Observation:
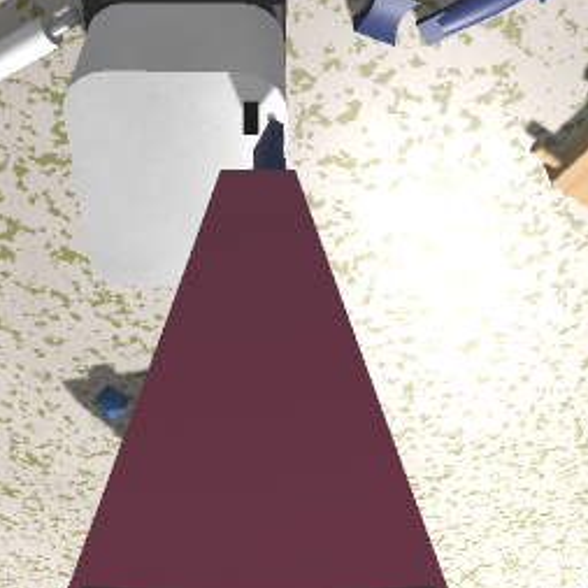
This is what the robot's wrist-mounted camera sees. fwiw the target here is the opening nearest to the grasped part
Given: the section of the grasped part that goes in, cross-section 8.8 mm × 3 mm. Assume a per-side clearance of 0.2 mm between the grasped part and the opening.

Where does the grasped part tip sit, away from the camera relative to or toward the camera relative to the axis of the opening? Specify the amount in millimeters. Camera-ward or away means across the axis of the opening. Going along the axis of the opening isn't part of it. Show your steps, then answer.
Tip at x=268, y=136, opening at x=251, y=118
Gap along the axis ≈ 5.2 mm
Pushed straight in, it lands at x=268, y=121
Its miss has a component of 3.2 px away from the camera
Scale that way ≈ 3.67 px/mm
Offset = 3.2 / 3.67 = 0.9 mm
So: away, 0.9 mm
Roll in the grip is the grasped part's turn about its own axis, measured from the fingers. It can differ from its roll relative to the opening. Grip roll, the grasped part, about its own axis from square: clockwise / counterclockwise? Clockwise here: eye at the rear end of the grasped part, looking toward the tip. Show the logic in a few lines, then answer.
Across its tip, its midline runs from x=262, y=133 to x=274, y=138
Square in the fingers, that would run from x=261, y=136 to x=274, y=136
So it's rolled about 25° clockwise
So: clockwise
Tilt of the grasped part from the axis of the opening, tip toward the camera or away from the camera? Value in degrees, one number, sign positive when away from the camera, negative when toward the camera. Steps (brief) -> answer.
If it were straight, the grasped part would be seen about 38° from end-on
It's seen about 29° from end-on
Its rear end leans 38 - 29 = 9° toward the camera, so its tip points away from the camera
So: +9
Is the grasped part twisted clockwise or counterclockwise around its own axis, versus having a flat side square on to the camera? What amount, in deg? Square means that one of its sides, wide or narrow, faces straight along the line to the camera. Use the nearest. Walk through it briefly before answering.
Across its tip, its midline runs from x=262, y=133 to x=274, y=138
Square to the camera, that would run from x=261, y=136 to x=274, y=136
So it's rolled about 27° clockwise
So: clockwise, 27°
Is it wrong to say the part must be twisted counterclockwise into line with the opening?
No
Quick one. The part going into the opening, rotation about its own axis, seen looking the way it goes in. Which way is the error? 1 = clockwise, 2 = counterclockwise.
1
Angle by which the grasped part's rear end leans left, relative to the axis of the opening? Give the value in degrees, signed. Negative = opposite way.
0
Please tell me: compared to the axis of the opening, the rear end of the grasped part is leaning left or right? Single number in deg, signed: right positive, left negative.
0
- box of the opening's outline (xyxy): [242, 101, 259, 135]
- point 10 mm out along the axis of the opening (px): x=250, y=146
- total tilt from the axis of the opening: 8°
